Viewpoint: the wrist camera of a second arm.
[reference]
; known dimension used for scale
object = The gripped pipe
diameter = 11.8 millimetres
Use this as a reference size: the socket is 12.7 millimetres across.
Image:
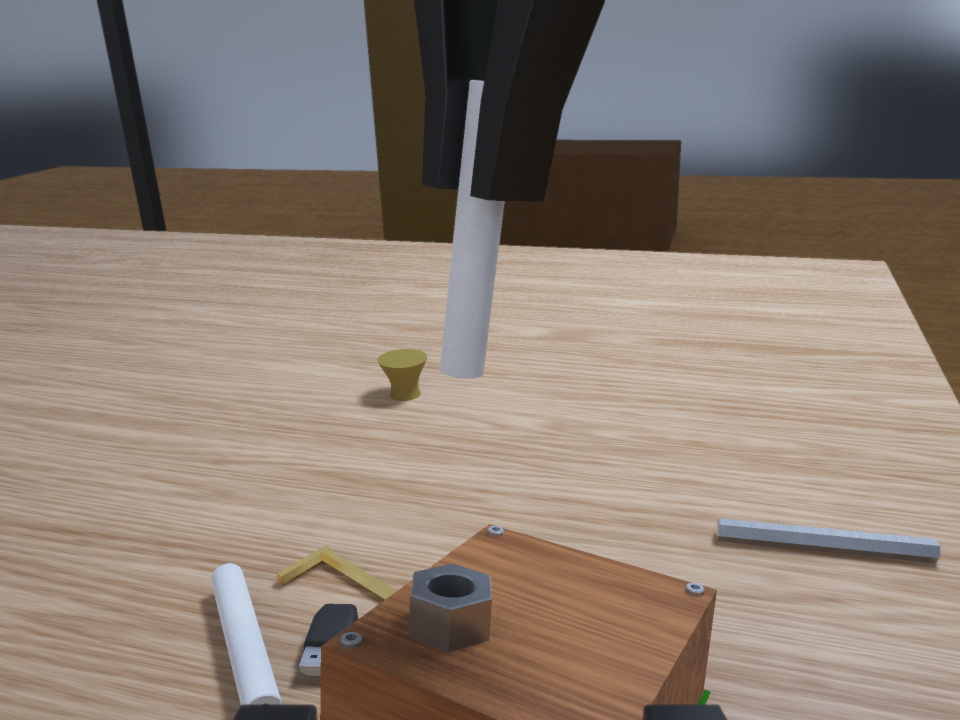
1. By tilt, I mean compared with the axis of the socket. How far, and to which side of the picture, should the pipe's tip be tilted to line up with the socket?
3.4° to the right

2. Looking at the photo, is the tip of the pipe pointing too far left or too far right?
It's pointing too far left.

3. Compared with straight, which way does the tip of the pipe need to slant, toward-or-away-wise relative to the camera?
Toward the camera

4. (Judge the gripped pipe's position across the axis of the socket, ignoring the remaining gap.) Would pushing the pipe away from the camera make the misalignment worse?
Yes

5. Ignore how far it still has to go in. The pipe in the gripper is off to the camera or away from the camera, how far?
Away from the camera, 11 mm.

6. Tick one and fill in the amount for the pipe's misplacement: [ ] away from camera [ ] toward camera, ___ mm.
Away from camera, 11 mm
